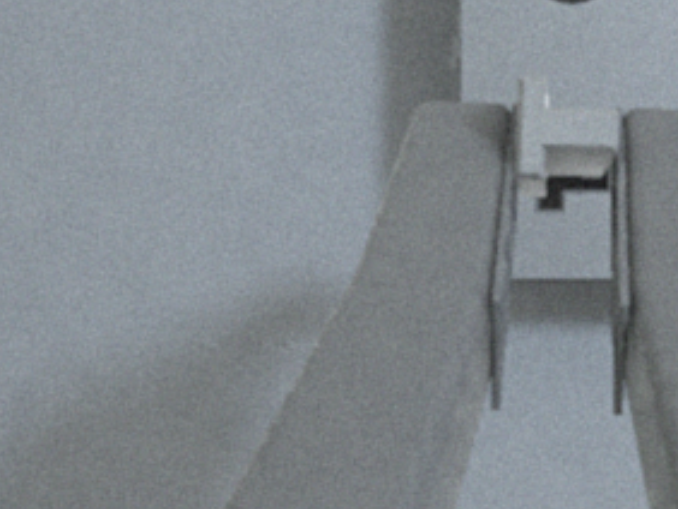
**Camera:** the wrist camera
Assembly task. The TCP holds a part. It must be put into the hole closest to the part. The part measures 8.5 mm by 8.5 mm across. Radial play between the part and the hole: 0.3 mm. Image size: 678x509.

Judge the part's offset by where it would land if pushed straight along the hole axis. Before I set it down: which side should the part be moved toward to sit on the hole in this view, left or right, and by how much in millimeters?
Right, 1.2 millimeters
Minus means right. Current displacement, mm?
1.2 mm
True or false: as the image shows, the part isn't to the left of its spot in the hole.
False
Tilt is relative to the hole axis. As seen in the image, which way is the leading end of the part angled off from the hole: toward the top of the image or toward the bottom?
top
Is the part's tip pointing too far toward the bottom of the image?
No
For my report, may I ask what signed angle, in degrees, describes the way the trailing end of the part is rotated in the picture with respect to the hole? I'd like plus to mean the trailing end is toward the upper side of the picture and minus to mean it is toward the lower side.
-2°
